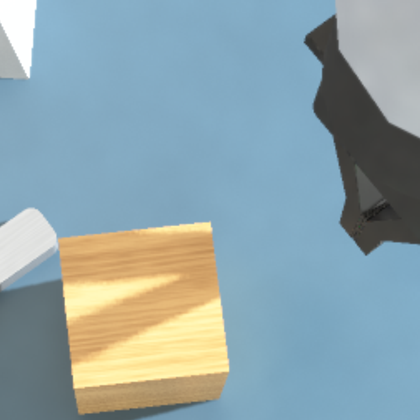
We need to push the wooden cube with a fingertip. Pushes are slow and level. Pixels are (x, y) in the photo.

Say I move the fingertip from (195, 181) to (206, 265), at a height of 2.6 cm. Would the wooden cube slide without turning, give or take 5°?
No
